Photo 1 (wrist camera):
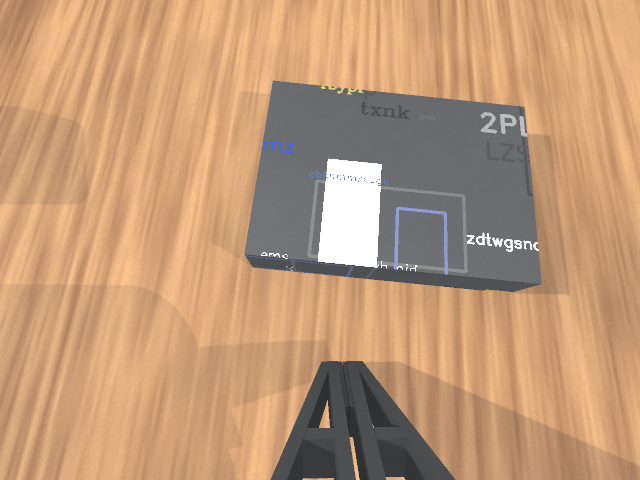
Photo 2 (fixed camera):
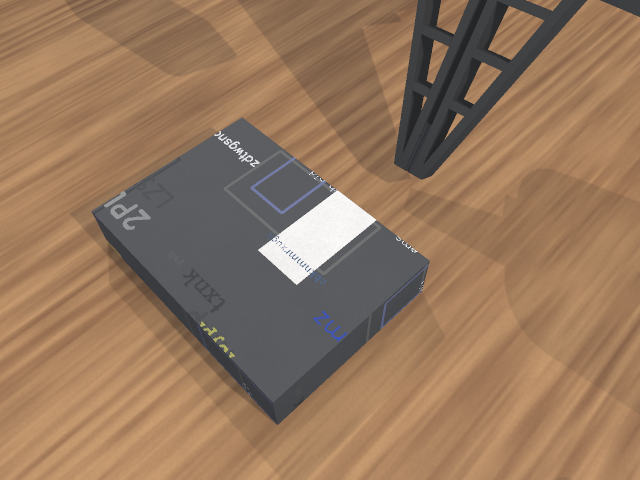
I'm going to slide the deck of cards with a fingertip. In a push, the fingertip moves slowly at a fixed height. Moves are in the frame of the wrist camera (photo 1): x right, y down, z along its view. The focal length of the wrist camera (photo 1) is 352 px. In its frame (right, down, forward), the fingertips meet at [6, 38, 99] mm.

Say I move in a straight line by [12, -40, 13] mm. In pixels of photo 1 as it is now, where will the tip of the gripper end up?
[377, 235]

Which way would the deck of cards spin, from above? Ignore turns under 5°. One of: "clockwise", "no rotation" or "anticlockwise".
no rotation

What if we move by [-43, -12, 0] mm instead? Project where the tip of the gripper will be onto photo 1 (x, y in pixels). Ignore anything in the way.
[188, 332]

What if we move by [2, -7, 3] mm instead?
[349, 347]

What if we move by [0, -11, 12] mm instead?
[339, 326]
